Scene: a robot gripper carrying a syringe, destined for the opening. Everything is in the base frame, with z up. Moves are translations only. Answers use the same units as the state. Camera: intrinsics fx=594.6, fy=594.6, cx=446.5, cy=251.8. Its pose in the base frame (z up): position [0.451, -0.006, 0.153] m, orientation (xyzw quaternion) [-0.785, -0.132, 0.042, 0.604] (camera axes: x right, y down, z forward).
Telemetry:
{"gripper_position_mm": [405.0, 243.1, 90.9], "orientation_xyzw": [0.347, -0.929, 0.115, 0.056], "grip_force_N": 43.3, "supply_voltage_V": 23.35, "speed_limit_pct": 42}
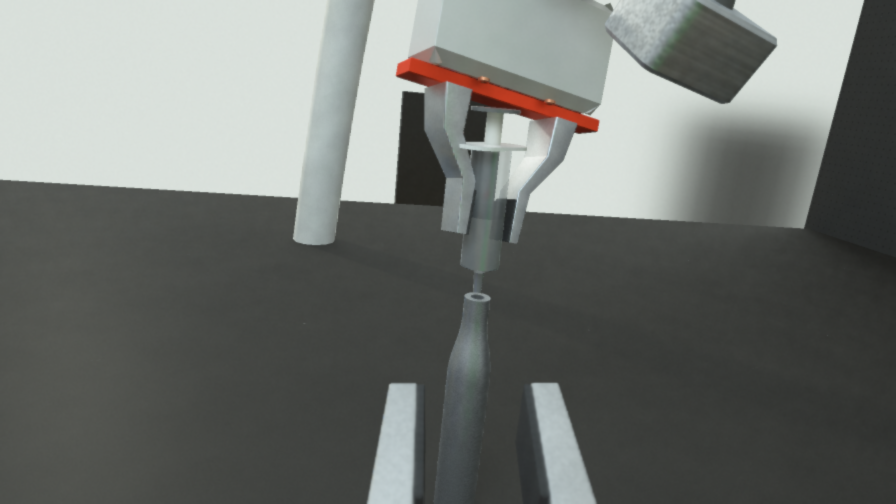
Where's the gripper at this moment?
[405.0, 243.1, 90.9]
